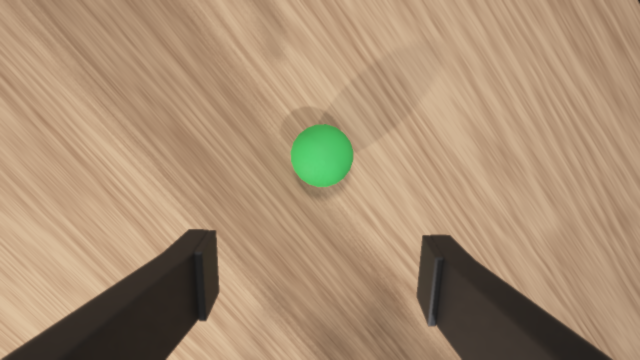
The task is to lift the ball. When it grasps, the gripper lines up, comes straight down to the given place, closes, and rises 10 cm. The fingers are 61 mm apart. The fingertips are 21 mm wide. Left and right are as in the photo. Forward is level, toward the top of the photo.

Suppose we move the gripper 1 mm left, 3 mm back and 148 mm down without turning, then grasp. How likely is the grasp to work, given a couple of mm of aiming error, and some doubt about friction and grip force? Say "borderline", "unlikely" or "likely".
borderline
